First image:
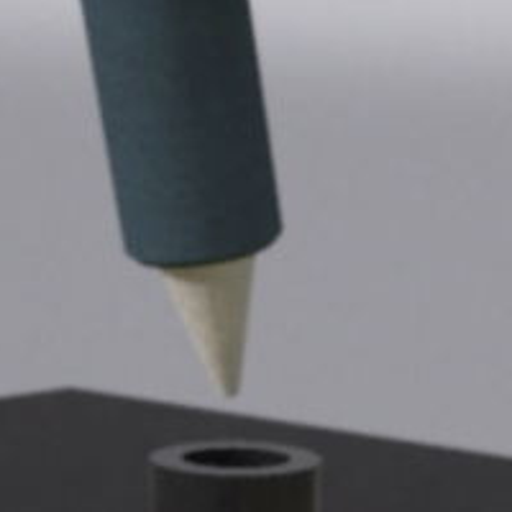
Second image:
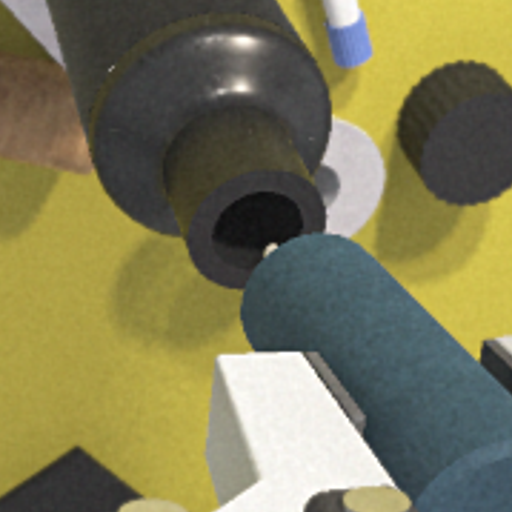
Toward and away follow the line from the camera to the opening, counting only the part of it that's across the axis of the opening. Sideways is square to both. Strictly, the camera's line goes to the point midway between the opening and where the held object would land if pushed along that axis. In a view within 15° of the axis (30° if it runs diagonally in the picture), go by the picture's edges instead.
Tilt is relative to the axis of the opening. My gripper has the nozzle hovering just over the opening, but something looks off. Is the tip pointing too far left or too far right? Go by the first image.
Too far right.
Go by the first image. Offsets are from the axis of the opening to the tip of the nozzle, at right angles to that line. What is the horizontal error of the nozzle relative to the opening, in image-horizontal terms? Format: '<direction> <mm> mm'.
left 0.9 mm
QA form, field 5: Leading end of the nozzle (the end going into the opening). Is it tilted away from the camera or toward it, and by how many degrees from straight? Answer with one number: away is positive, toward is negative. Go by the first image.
10°
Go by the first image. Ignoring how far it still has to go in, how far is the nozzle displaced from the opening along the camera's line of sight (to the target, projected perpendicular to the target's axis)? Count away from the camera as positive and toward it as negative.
-0.8 mm
